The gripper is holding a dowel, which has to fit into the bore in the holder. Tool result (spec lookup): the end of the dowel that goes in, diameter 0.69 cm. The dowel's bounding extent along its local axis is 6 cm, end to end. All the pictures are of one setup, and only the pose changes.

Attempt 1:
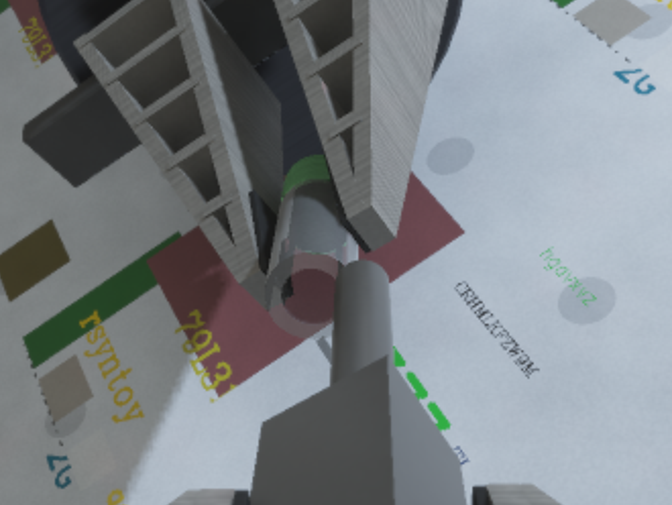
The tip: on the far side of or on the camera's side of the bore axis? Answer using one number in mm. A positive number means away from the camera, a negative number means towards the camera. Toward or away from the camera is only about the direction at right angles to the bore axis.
-2.7
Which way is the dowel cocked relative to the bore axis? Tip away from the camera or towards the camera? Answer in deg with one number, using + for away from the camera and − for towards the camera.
0
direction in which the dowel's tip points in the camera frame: [-0.02, -0.61, 0.79]

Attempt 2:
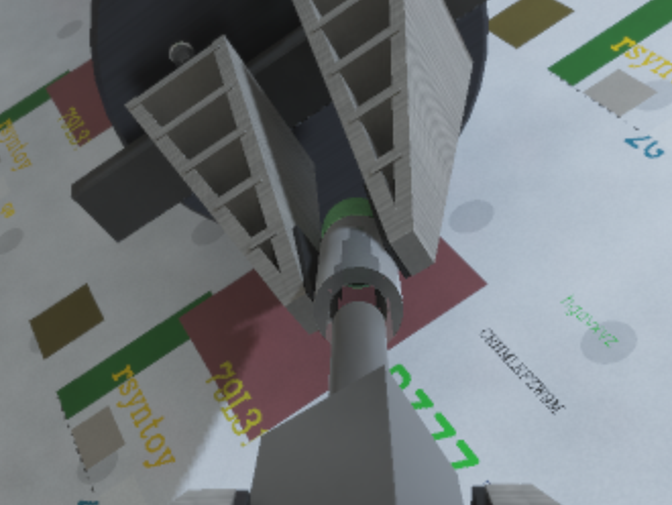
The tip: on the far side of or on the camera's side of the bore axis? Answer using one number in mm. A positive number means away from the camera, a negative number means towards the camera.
0.0
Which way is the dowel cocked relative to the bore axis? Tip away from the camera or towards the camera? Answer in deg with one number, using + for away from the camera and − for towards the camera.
0
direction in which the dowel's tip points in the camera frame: [-0.03, -0.51, 0.86]
